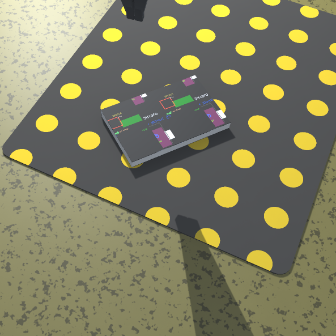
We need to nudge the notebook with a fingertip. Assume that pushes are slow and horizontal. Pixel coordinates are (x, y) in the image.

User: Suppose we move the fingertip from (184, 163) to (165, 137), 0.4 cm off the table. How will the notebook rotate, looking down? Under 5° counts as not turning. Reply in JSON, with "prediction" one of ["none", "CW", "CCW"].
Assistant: {"prediction": "CW"}
